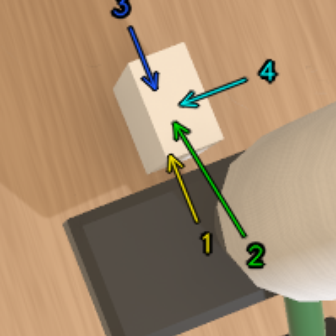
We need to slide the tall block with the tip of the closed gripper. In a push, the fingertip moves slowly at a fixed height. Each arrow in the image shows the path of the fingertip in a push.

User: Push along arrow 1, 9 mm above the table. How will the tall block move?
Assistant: It slides along with almost no turn.
